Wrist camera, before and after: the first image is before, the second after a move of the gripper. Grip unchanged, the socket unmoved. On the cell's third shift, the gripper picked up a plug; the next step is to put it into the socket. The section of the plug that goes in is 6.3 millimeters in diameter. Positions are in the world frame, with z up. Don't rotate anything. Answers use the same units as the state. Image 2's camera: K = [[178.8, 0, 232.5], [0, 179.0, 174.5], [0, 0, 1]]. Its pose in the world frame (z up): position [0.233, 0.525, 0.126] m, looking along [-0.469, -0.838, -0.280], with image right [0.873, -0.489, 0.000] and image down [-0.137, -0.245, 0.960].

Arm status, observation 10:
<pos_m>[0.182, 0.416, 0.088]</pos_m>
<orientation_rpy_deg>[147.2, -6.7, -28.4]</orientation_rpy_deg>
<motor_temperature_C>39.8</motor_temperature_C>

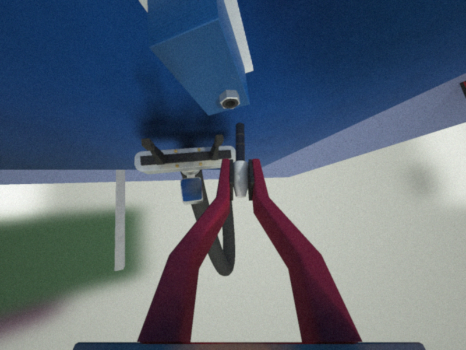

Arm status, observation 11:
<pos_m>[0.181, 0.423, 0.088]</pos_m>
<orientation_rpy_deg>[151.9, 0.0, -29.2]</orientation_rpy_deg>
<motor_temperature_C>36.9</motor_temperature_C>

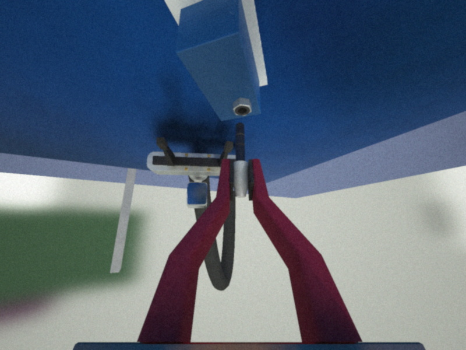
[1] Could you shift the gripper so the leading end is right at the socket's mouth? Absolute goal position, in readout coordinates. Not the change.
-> [0.183, 0.422, 0.077]

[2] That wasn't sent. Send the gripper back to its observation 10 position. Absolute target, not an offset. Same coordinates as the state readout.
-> [0.182, 0.416, 0.088]
